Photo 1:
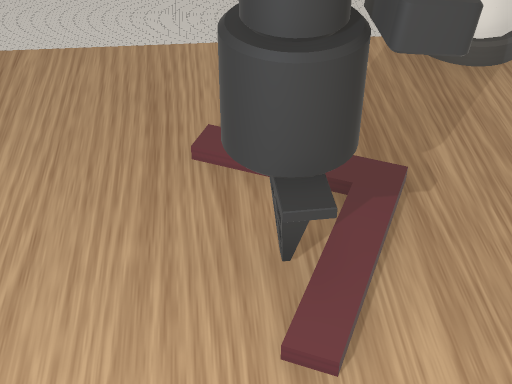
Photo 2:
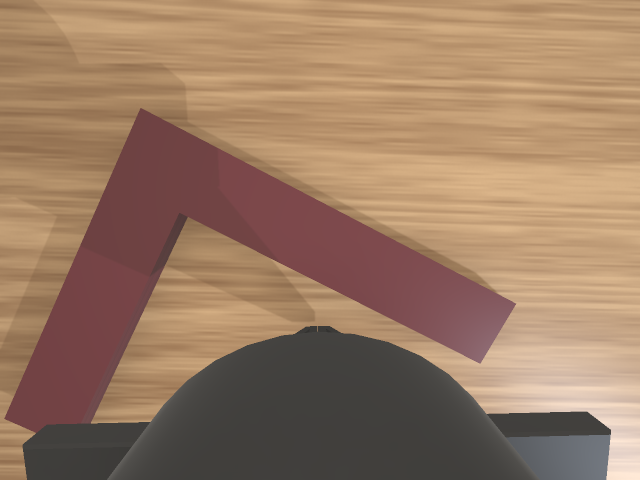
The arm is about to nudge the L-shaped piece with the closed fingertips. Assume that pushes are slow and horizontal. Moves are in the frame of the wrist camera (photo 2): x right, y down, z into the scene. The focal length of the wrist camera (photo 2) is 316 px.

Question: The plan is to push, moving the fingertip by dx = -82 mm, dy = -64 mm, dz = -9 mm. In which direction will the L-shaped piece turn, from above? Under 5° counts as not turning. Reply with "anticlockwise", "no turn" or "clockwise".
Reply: no turn

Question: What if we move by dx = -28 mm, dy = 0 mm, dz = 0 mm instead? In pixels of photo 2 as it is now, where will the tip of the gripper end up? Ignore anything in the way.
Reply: (249, 331)
